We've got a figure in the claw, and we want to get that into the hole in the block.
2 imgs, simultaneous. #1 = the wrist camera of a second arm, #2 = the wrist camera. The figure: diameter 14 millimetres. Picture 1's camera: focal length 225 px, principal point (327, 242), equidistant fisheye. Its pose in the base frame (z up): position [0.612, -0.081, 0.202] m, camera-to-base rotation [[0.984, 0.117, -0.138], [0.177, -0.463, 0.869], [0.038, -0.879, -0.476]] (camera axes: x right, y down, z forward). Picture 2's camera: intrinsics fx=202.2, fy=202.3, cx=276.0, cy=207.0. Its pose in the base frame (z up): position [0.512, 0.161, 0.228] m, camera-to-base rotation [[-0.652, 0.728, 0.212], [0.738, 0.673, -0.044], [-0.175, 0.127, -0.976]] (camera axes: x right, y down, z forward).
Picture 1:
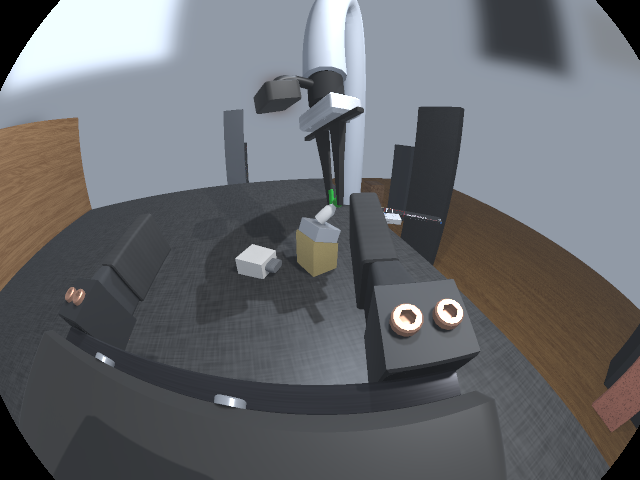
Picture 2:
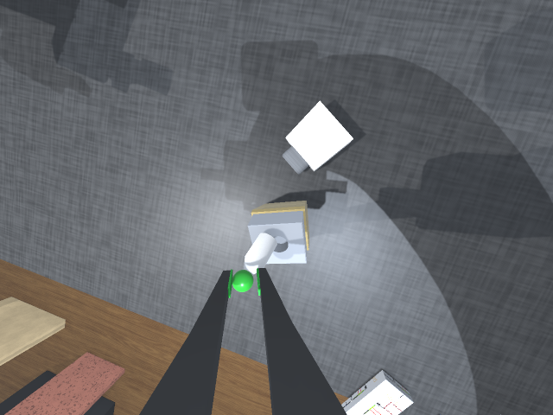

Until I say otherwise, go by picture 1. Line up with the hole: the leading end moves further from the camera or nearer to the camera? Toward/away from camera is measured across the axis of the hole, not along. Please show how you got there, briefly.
Picture 1: leading end at (319, 220), hole at (320, 223)
Picture 2: leading end at (268, 239), hole at (278, 244)
Let g be the gap along the axis, d the offset away from picture 1's camera, and s the offset to the right in picture 1
s ≈ -3.0 mm
In picture 1 it looks 2.8 mm out along the axis: 0.98 g + 0.2 d = 2.8
In picture 2 it looks -7.4 mm across the axis (right is positive): 0.92 d - 0.38 s = -7.4
Solving: g = 4.8 mm, d = -9.3 mm
Final answer: further
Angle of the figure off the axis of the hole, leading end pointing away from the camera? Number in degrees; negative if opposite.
7
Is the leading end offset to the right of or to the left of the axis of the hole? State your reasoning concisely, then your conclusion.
Leading end at (319, 220), hole at (320, 223)
Gap along the axis ≈ 4.8 mm
Pushed straight in, it lands at (317, 224)
Its miss has a component of 2.4 px to the left
Scale that way ≈ 0.81 px/mm
Offset = 2.4 / 0.81 = 3.0 mm
Final answer: left
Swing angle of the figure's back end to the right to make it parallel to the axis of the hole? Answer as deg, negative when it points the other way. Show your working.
Leading end at (319, 220)
20 mm back along its center line: (330, 209)
If it were straight, that would be at (323, 204)
The difference has a component of 7.8 px to the right
At about 0.84 px/mm, that's 7.8 / 0.84 = 9.3 mm
Its back end leans asin(9.3 / 20) = 28° that way, so its leading end points to the left
Final answer: -28
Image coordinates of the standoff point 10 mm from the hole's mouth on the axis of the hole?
(323, 215)
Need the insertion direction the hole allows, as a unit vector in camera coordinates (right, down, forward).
[-0.30, 0.91, 0.27]
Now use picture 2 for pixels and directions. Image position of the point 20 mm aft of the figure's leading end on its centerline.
(253, 263)
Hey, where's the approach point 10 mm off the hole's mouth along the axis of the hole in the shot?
(276, 253)
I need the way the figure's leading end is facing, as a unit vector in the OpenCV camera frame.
[0.45, -0.68, 0.58]
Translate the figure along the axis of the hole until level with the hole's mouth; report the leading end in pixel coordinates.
(269, 235)
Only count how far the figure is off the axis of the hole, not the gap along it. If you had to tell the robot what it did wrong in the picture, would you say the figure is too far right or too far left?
I'd say it's too far left.
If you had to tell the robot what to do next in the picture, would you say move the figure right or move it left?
I'd say move it right.
